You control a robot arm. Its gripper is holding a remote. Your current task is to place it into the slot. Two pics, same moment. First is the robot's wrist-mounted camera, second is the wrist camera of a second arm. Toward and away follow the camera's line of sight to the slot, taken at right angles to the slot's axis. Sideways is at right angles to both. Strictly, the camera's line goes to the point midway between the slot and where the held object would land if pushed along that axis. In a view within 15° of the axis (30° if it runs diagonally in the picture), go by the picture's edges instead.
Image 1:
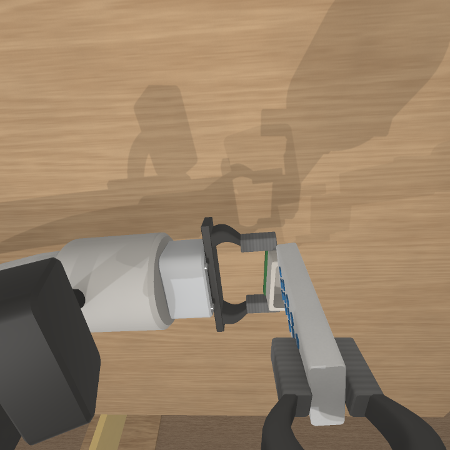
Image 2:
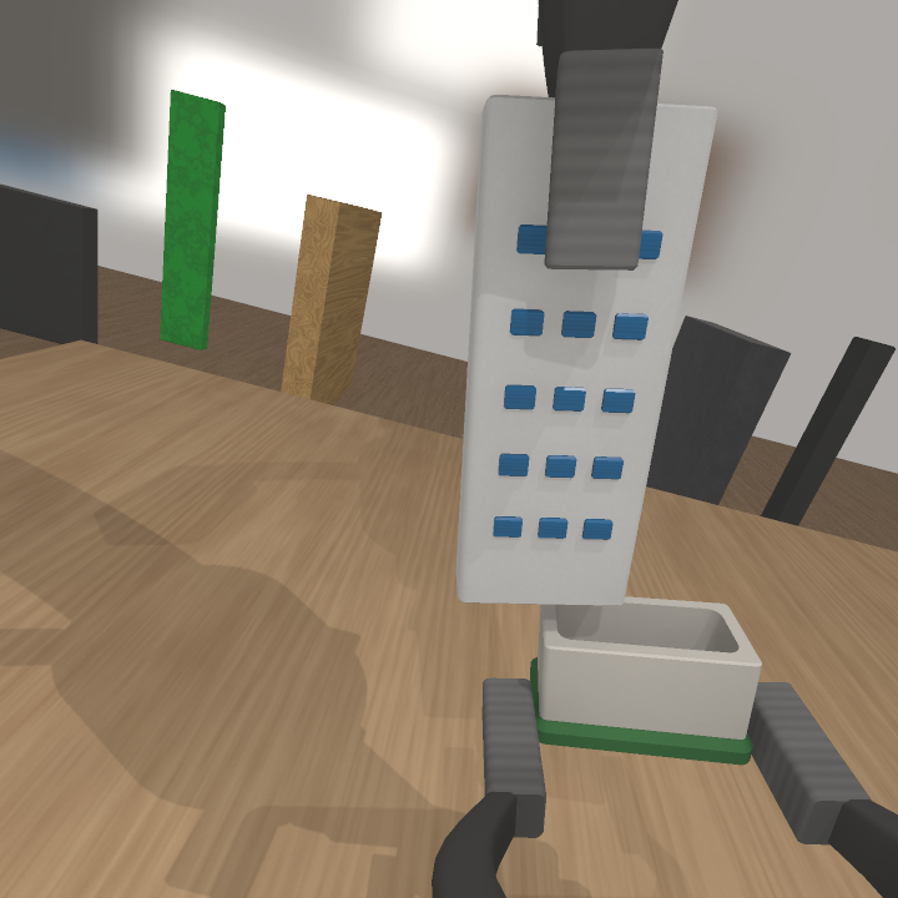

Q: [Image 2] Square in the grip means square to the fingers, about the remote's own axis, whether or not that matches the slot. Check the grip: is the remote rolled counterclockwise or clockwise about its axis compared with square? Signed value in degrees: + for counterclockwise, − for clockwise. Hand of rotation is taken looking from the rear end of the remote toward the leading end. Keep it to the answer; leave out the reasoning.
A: 8.9
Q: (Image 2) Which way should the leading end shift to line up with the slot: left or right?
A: Right
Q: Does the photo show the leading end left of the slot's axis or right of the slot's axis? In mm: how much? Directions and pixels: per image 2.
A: Left, 21 mm
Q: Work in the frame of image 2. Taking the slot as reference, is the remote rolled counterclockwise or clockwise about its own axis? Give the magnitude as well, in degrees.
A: Counterclockwise, 8.9 deg
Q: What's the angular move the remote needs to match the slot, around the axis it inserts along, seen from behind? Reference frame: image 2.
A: 8.9 degrees clockwise
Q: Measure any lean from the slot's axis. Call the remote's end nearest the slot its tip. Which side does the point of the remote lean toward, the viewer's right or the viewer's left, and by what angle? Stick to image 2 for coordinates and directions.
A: The viewer's left, 3.2°
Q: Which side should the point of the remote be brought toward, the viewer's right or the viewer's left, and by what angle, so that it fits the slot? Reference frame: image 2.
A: The viewer's right, 3.2°
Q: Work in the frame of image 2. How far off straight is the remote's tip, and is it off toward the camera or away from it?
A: 1.5°, away from the camera
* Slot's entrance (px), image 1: [284, 287]
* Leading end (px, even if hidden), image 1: [287, 265]
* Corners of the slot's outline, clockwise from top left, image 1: [276, 265], [297, 265], [292, 308], [273, 308]
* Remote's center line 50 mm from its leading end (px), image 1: [306, 326]
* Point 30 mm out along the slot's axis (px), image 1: [294, 318]
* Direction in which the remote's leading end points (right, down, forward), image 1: [0.04, -0.42, 0.91]
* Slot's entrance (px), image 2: [641, 623]
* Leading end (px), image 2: [536, 586]
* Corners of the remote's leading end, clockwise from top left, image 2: [457, 568], [606, 572], [623, 606], [459, 602]
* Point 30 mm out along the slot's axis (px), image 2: [659, 486]
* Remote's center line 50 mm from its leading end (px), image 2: [567, 337]
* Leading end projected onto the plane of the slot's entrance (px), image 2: [535, 618]
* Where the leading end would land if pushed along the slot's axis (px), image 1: [285, 259]
